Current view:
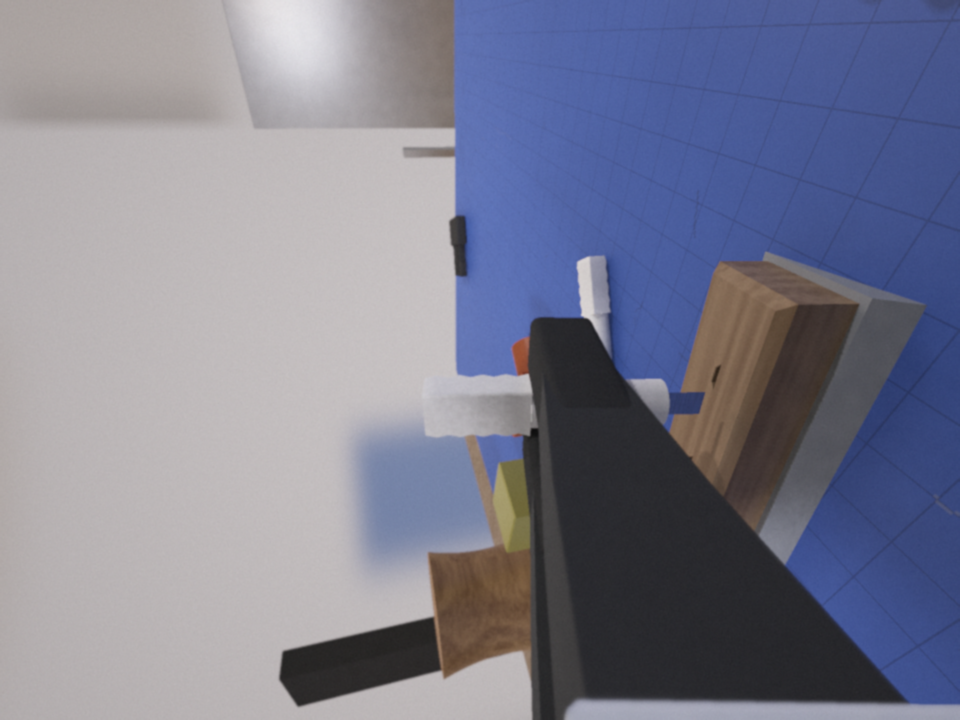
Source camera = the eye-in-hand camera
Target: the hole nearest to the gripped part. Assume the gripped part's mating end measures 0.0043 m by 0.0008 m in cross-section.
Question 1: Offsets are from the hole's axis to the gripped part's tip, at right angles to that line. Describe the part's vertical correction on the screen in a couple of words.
Move it up
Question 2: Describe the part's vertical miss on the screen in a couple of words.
Too far down
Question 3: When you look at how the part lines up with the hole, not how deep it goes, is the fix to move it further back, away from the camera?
Yes
